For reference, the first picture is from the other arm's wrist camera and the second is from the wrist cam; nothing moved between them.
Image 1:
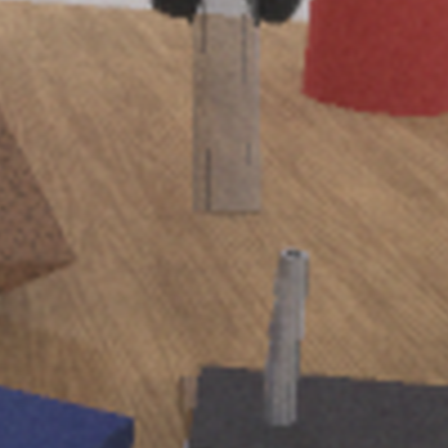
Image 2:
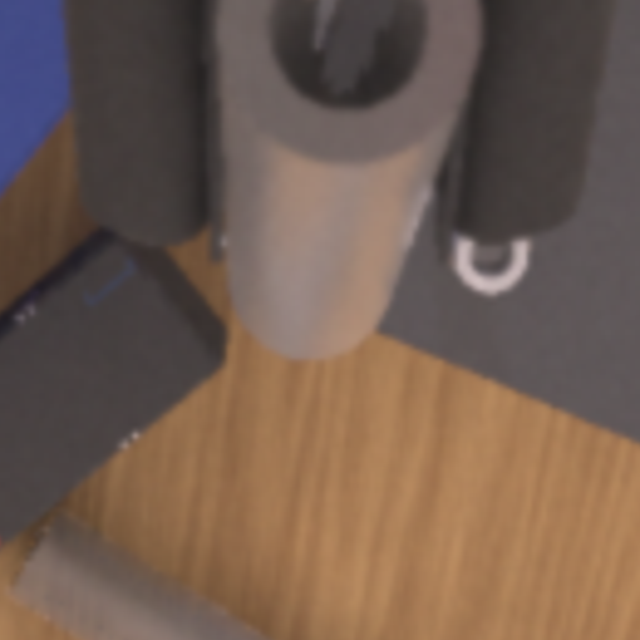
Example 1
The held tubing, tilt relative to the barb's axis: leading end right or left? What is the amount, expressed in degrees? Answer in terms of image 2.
1° left

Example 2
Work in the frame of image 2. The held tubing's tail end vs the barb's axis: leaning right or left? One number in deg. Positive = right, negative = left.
1

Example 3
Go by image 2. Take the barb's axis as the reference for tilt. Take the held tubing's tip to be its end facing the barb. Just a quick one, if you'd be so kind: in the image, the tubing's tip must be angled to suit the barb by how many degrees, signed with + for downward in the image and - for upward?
-22°

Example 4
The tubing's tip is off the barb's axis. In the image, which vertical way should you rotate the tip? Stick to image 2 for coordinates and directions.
Up

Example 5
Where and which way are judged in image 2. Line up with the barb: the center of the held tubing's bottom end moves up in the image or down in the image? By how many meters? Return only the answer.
0.000 m

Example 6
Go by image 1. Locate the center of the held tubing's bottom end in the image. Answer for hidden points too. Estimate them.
(227, 214)

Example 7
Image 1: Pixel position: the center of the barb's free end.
(294, 253)

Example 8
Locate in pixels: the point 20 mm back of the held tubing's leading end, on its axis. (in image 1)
(226, 89)

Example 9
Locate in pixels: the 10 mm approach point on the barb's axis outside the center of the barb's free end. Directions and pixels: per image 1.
(301, 194)

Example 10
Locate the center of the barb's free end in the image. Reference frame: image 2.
(492, 255)

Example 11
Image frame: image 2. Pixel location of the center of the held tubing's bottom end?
(310, 275)

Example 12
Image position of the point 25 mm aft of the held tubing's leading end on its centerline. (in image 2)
(324, 188)

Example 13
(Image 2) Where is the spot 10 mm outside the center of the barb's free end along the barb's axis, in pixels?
(503, 288)

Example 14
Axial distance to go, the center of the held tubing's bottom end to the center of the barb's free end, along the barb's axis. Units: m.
0.007 m

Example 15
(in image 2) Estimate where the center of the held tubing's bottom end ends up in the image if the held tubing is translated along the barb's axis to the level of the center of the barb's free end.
(310, 253)

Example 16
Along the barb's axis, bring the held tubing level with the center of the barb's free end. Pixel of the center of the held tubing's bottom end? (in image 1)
(223, 255)

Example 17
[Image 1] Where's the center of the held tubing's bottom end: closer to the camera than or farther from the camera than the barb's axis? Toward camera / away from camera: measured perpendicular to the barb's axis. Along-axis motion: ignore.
closer

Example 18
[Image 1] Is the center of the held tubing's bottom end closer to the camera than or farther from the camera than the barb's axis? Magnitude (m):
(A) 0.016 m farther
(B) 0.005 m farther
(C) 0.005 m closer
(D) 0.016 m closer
C
